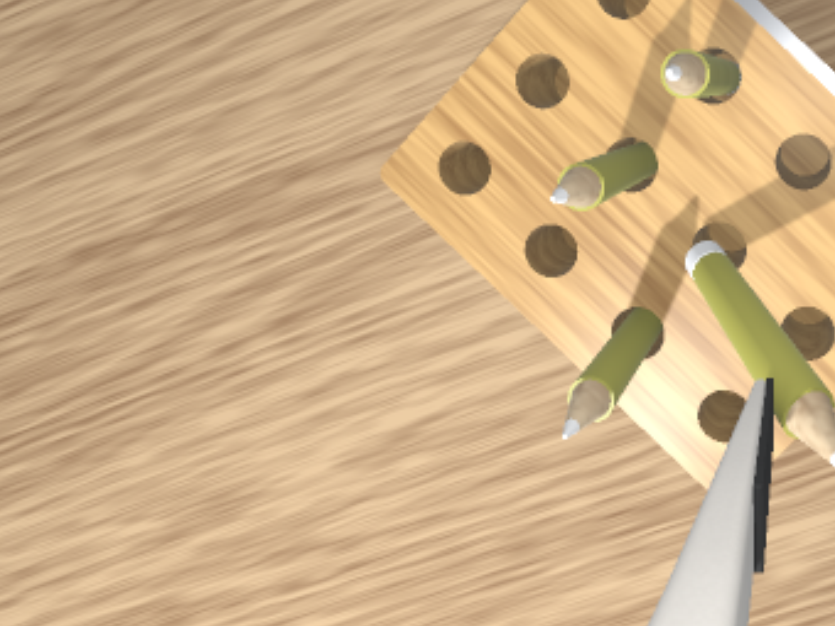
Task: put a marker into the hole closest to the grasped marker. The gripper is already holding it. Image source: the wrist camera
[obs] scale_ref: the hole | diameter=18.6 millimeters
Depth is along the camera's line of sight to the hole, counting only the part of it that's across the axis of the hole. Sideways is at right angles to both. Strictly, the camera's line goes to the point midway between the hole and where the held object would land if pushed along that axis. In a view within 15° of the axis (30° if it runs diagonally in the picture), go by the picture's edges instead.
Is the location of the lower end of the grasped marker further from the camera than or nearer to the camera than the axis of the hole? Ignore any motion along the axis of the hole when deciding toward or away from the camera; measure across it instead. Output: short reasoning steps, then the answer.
Leading end at (703, 257), hole at (719, 249)
Gap along the axis ≈ 5.9 mm
Pushed straight in, it lands at (706, 252)
Its miss has a component of 9.2 px further from the camera
Scale that way ≈ 2.92 px/mm
Offset = 9.2 / 2.92 = 3.2 mm
Final answer: further
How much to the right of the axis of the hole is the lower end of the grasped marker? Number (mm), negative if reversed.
-3.0
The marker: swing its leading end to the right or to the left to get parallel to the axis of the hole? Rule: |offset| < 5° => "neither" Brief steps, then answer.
Leading end at (703, 257)
50 mm back along its center line: (764, 348)
If it were straight, that would be at (665, 316)
The difference has a component of 103.5 px to the right
At about 4.05 px/mm, that's 103.5 / 4.05 = 25.6 mm
Its rear end leans asin(25.6 / 50) = 31° that way, so its leading end points to the left
Final answer: right
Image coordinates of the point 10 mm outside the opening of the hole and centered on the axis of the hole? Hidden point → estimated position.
(714, 257)
